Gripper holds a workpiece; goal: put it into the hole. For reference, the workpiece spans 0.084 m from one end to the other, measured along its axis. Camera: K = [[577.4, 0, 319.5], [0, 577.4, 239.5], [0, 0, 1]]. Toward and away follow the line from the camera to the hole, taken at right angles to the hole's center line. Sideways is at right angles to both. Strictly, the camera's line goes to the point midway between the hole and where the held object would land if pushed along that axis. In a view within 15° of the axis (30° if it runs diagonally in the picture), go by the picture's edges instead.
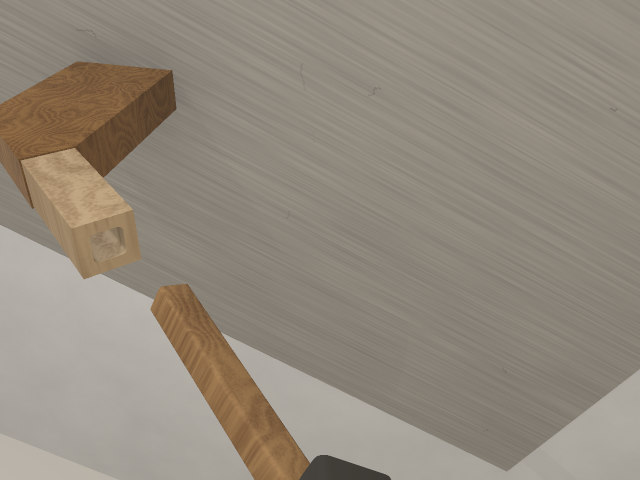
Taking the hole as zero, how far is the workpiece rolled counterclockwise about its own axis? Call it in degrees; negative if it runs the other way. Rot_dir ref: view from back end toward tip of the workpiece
-21
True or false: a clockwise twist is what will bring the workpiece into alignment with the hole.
False
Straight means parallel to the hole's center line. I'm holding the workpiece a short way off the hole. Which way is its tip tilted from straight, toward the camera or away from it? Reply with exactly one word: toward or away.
toward
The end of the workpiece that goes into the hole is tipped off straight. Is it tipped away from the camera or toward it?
toward
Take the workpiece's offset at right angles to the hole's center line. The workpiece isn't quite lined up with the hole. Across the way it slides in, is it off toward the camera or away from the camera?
away
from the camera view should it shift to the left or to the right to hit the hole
to the left
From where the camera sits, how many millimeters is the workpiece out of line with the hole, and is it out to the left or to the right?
3 mm, to the right
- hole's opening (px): (108, 244)
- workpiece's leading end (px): (169, 296)
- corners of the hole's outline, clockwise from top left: (88, 235), (122, 225), (127, 252), (94, 264)
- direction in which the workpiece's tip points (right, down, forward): [-0.58, -0.63, 0.52]
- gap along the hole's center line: 29 mm
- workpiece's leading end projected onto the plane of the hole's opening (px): (122, 241)
